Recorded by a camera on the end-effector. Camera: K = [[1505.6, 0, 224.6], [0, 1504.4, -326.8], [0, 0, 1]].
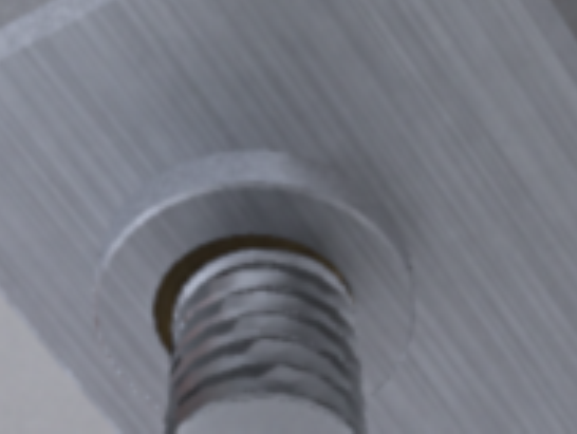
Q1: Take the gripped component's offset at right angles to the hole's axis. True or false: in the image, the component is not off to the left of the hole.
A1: True

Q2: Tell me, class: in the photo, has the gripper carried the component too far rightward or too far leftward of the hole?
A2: It has carried it too far rightward.

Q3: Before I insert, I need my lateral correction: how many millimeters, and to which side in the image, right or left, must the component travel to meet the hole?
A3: 1 mm, left

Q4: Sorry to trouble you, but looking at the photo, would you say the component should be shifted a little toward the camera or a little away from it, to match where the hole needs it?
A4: away

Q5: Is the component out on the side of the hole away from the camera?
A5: No

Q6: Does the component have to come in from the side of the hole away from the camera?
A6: No
